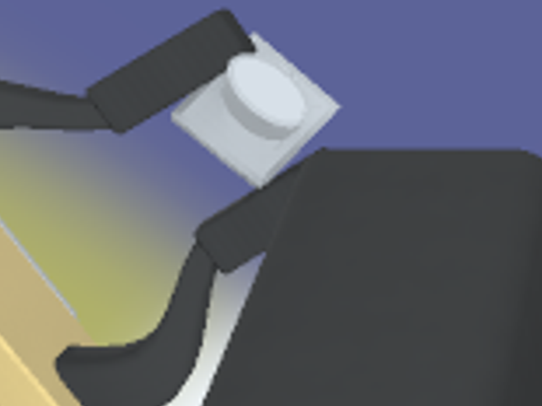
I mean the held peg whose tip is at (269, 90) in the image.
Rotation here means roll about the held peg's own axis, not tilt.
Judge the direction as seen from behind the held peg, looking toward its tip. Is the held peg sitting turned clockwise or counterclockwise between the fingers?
Clockwise
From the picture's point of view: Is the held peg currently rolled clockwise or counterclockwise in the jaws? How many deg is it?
14° counterclockwise
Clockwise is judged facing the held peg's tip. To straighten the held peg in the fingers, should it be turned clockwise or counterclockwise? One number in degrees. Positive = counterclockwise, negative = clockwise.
-14
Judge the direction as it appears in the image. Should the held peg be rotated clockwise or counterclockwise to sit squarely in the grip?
Clockwise
